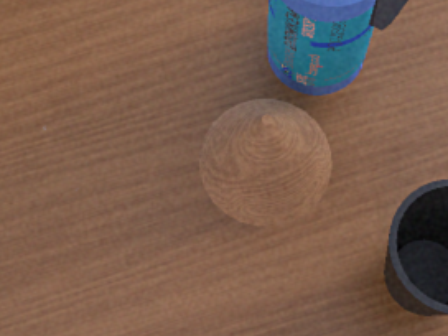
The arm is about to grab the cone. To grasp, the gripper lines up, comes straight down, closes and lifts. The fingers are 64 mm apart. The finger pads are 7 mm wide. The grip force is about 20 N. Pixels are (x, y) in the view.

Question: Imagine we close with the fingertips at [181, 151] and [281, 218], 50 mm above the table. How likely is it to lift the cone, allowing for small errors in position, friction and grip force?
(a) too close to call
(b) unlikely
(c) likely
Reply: b
